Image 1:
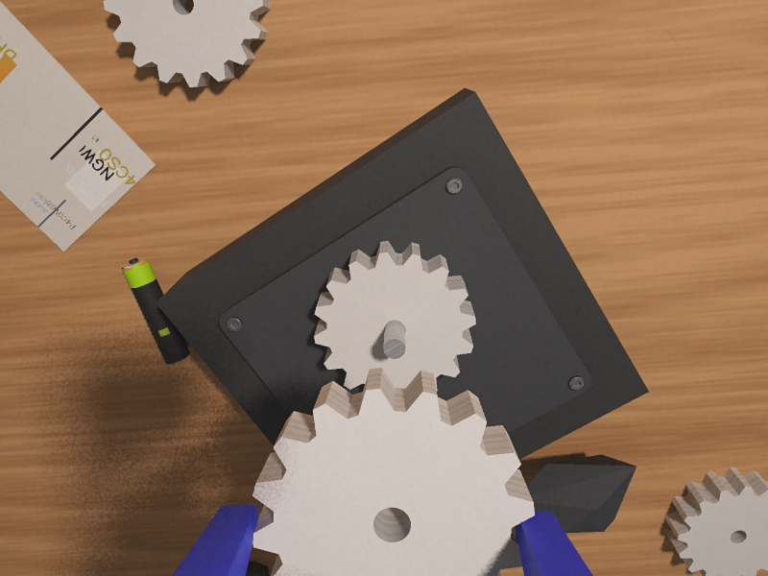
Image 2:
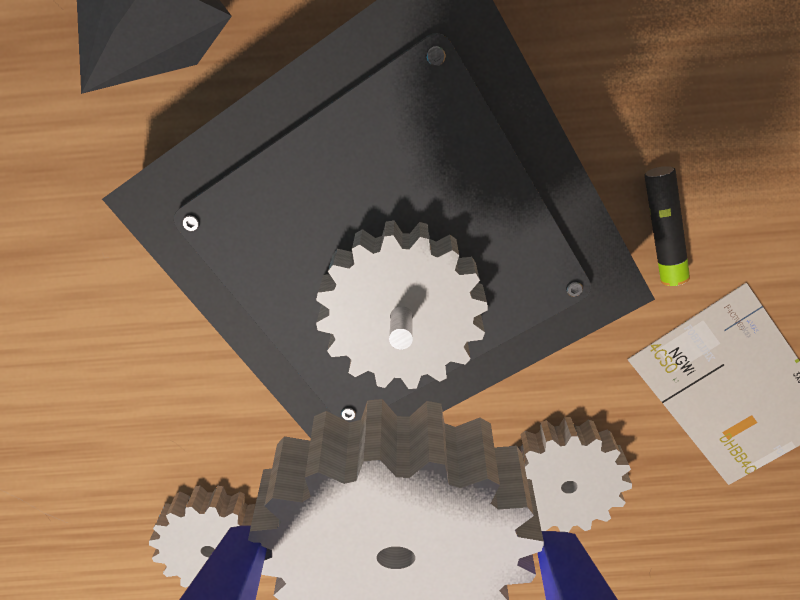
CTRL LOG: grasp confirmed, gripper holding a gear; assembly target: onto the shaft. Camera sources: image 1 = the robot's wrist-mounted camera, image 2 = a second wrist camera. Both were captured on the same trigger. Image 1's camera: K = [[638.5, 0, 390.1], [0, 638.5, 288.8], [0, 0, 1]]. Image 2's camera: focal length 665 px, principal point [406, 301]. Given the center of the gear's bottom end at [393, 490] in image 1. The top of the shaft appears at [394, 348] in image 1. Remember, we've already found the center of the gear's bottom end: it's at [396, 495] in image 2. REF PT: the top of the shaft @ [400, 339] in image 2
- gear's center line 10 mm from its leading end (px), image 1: [392, 514]
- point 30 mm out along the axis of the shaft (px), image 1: [394, 396]
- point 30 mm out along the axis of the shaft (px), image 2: [399, 396]
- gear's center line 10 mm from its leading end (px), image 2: [396, 539]
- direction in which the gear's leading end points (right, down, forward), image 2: [0.00, -0.59, 0.81]
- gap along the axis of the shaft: 68 mm
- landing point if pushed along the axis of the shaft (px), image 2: [401, 335]
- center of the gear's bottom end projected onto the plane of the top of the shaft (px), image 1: [394, 353]
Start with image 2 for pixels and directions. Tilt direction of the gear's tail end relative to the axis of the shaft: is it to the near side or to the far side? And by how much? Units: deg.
far side, 10 deg
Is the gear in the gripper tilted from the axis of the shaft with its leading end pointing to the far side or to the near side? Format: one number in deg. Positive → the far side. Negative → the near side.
-10
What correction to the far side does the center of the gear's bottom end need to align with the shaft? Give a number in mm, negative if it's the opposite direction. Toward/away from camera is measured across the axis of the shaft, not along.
1
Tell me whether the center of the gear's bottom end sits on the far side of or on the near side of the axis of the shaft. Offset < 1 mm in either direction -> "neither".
near side
